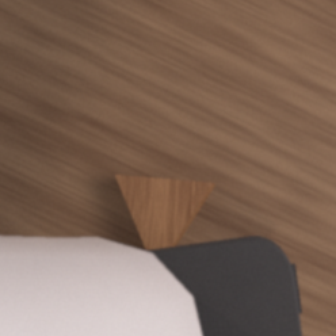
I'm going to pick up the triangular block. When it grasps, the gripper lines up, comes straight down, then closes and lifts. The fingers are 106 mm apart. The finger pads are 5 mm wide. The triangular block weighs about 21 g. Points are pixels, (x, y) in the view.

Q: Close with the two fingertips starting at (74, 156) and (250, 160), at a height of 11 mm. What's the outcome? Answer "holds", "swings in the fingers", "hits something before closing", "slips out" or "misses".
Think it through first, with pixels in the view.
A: Way in: clear.
Between the pads: nothing. They close 9 mm to the side of it.
Answer: misses
